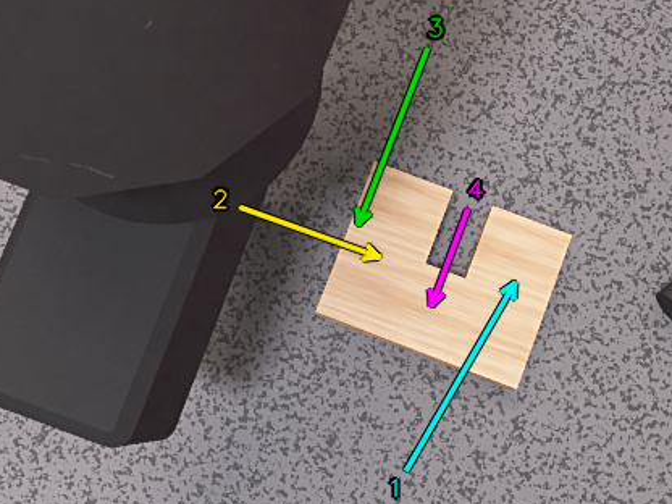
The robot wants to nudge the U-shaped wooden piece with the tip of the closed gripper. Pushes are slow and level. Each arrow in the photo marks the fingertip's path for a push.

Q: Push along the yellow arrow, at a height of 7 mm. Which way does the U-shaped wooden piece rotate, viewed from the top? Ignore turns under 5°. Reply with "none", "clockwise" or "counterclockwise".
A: none
